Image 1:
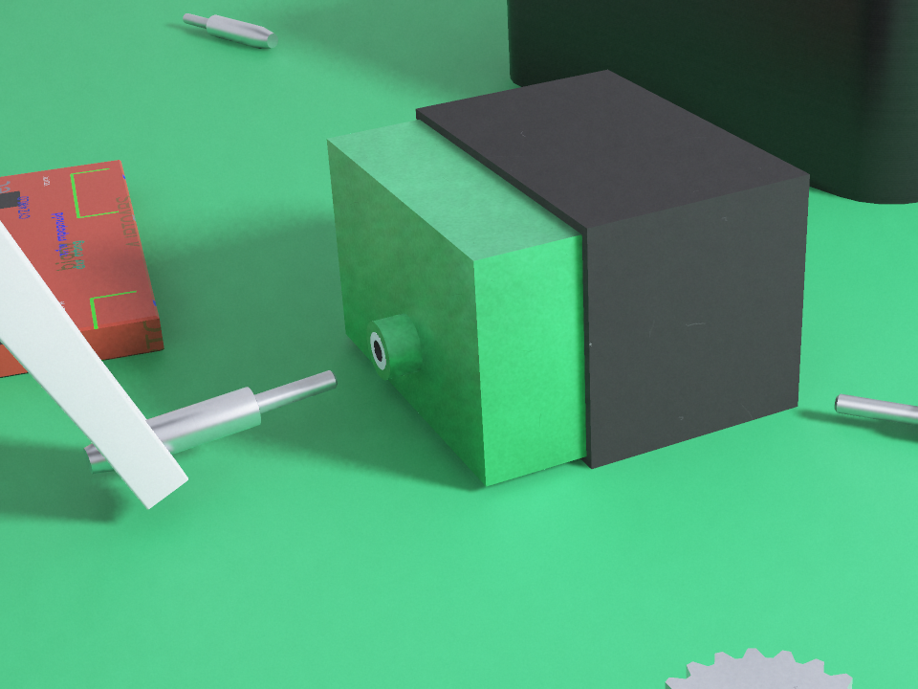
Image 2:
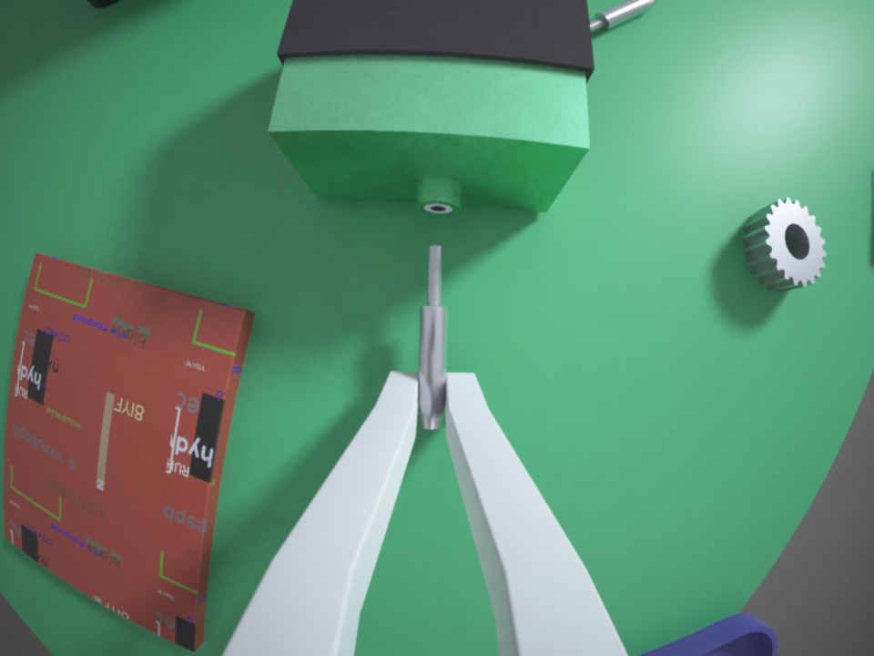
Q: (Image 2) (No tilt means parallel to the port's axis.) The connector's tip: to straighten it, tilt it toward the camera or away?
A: Away, by 2.4°.

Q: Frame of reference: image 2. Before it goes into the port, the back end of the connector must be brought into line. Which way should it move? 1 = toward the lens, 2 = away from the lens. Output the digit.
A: 1

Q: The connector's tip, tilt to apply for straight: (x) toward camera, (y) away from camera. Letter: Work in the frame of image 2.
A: y

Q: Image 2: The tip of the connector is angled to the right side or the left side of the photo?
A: It is angled to the left side.

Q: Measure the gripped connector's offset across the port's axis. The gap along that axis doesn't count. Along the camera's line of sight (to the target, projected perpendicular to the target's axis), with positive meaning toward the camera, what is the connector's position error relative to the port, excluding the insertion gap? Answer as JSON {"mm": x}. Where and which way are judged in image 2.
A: {"mm": -4}

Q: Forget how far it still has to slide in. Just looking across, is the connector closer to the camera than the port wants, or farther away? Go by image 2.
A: farther away
